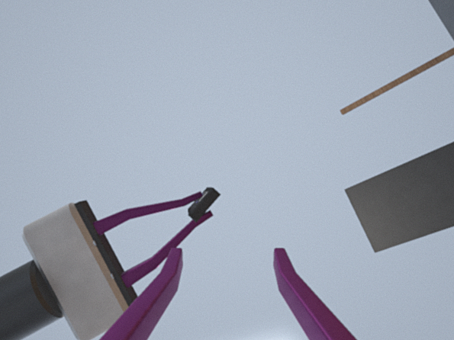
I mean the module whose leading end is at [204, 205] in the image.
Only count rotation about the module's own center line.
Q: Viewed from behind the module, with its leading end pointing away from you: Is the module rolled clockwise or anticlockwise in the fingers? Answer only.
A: clockwise
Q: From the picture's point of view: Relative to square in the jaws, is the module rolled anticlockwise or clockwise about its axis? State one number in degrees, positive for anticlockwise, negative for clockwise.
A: 20
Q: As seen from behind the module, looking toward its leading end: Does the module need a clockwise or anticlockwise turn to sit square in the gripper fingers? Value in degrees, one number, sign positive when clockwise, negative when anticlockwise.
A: -20
